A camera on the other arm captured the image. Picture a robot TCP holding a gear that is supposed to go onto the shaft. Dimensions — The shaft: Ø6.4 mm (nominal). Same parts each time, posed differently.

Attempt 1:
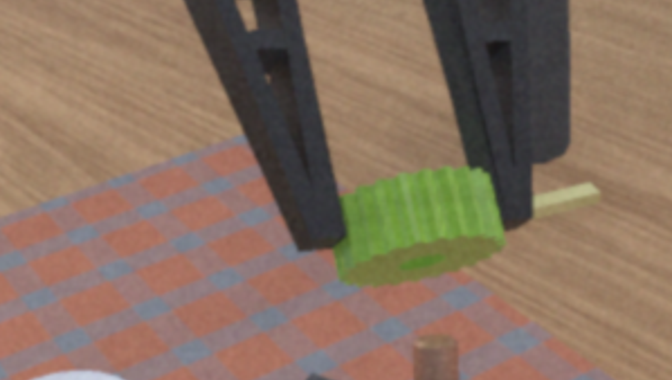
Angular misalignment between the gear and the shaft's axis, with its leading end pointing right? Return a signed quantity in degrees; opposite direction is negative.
11
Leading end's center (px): [422, 262]

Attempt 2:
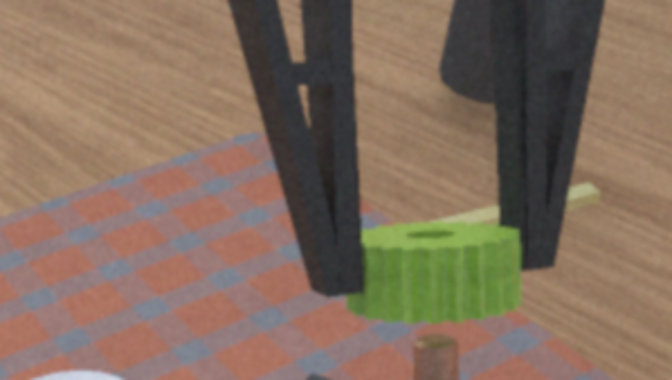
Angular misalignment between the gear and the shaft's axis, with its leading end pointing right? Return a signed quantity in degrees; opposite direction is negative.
0
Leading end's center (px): [433, 304]

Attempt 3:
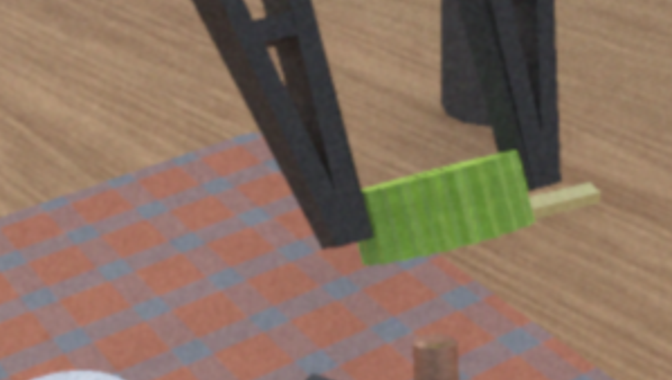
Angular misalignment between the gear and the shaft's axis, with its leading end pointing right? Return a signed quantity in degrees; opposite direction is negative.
12
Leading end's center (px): [448, 242]

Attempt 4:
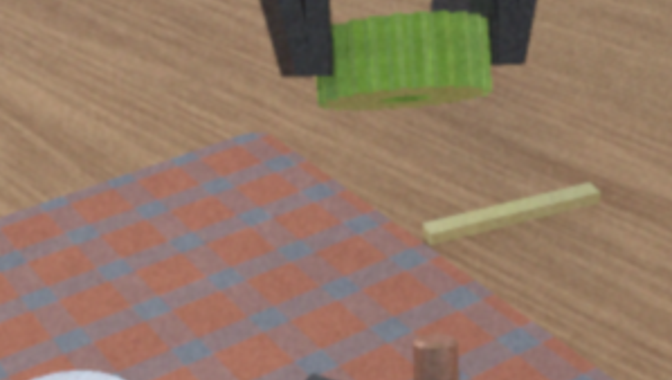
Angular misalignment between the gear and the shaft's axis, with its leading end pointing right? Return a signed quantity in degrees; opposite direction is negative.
2
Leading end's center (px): [404, 99]

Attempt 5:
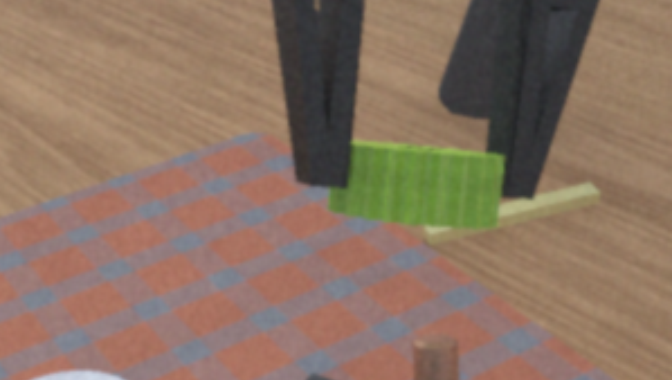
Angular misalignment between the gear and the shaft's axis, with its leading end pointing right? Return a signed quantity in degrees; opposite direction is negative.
-8
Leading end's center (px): [411, 216]

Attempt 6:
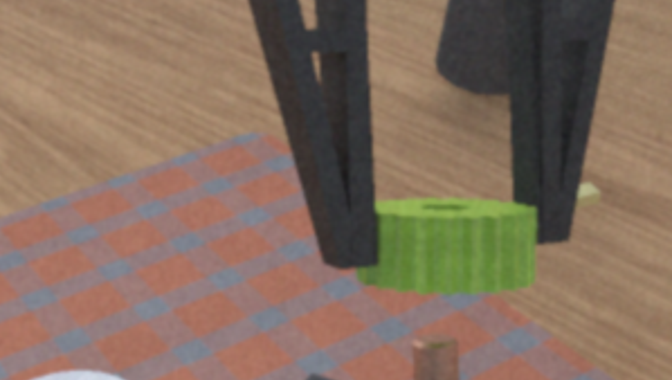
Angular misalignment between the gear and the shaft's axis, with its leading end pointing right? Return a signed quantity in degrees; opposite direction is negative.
-3
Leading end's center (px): [445, 278]
